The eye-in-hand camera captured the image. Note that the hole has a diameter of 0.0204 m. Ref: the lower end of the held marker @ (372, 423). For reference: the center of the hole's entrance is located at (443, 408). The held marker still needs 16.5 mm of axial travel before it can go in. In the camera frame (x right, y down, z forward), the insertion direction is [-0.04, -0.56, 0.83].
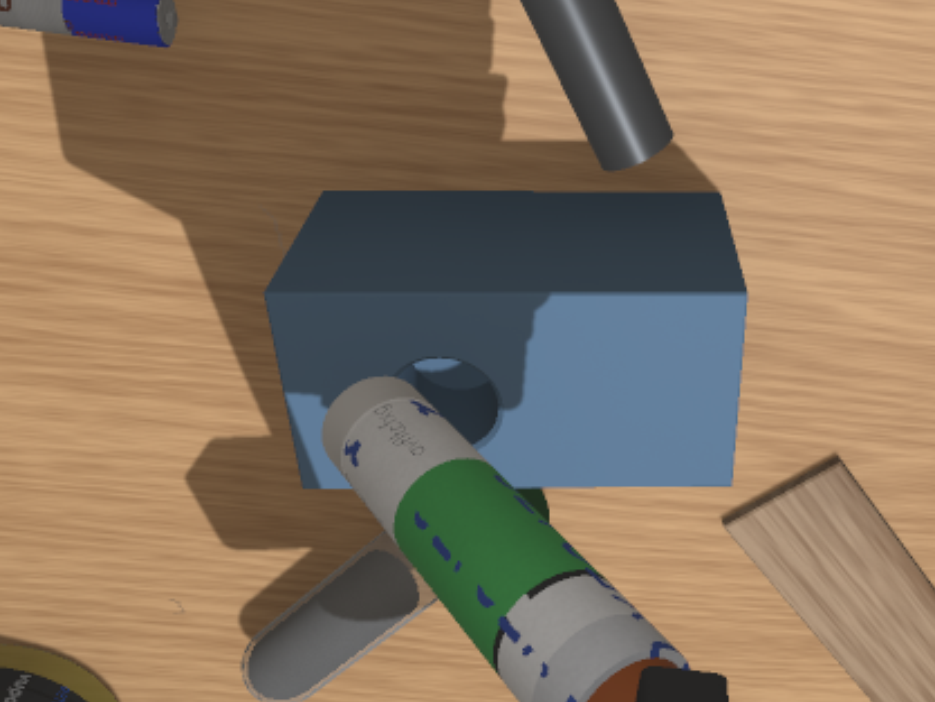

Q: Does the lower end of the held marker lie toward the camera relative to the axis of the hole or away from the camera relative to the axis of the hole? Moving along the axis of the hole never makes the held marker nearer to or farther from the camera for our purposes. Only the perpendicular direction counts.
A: Toward
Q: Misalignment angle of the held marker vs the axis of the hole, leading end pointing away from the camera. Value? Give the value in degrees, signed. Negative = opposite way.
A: 13
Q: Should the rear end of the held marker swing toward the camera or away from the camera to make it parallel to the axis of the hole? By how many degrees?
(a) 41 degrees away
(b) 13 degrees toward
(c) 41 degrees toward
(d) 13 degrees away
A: d
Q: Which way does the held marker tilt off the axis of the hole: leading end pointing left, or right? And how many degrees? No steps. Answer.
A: Left, 30 degrees
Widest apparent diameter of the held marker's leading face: 98 px
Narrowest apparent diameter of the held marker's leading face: 79 px
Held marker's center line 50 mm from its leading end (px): (514, 583)
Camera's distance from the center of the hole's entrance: 20.1 cm
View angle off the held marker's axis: 35 degrees
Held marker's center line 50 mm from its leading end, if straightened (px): (305, 633)
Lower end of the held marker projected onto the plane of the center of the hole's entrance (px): (388, 373)
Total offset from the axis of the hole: 12.0 mm
